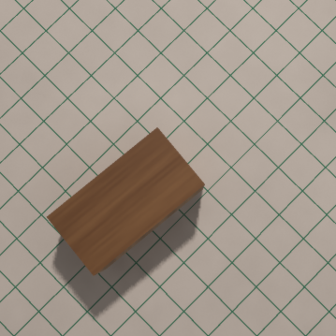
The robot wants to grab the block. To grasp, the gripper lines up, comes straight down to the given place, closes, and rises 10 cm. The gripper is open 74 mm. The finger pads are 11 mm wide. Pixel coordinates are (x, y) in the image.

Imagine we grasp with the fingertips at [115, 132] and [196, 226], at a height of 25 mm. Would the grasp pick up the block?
Yes
